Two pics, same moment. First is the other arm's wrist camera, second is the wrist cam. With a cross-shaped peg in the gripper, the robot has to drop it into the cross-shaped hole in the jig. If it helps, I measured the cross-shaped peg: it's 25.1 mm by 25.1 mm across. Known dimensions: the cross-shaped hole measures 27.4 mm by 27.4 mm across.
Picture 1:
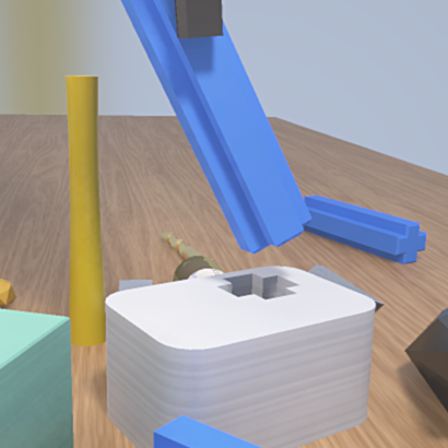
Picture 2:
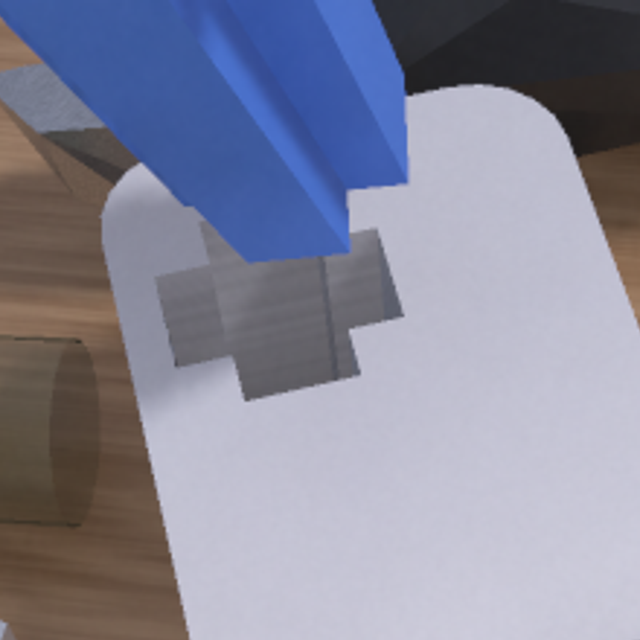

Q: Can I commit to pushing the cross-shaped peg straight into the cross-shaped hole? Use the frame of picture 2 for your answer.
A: Not yet. Tilt the cross-shaped peg's upper end 11° right and 24° to the far side, pivoting on its bottom. Twist it 14° counterclockwise, as seen from its upper end. Shift the cross-shaped peg 4.5 mm left and 4.3 mm to the near side. Then slide it straight in.
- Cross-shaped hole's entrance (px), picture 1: [258, 285]
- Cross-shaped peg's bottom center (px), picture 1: [277, 236]
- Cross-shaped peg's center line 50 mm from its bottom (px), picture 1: [216, 106]
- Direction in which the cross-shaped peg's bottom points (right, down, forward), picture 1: [0.42, 0.88, 0.23]
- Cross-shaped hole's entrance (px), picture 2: [278, 296]
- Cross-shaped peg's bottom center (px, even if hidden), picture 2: [295, 145]
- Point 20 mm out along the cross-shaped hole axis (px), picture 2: [257, 173]
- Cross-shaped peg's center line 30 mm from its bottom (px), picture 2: [221, 36]
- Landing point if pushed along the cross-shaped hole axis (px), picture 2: [311, 262]
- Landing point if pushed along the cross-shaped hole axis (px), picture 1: [275, 287]
